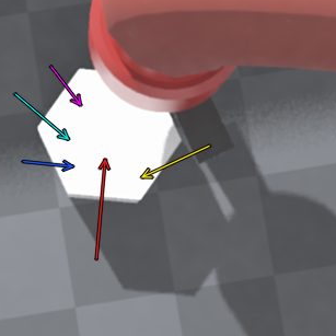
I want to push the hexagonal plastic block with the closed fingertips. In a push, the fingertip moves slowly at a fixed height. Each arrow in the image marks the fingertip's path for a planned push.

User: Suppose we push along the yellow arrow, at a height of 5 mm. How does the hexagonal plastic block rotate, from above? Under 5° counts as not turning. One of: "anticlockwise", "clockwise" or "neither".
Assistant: clockwise
